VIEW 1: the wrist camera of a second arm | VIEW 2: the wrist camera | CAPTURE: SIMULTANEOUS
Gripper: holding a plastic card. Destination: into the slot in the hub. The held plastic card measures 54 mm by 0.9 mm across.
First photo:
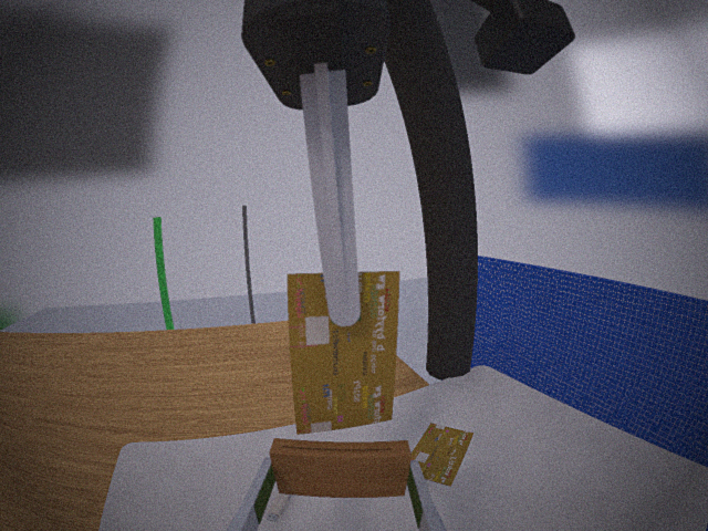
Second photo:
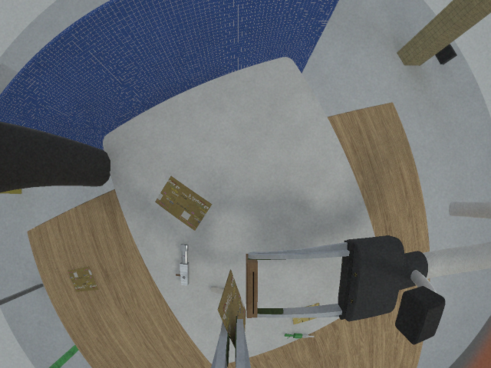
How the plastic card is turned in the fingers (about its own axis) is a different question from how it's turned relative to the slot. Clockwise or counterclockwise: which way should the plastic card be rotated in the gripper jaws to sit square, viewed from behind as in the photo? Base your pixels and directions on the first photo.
Clockwise
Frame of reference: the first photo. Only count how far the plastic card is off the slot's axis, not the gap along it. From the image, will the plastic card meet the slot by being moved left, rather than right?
Yes
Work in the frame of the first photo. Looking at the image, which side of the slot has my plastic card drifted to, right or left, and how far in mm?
Right, 5.5 mm
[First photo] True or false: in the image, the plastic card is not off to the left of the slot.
True
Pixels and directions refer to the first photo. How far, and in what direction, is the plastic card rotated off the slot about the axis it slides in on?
16.7 degrees counterclockwise
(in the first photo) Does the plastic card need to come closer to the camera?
Yes.
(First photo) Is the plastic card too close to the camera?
No.
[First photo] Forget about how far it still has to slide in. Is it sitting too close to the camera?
No
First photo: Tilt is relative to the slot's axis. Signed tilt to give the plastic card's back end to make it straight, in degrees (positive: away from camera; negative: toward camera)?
-2.8°
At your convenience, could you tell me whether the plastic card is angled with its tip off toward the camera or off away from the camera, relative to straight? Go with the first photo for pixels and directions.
Toward
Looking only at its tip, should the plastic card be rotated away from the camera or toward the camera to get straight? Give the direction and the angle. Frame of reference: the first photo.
Away from the camera, 2.8°
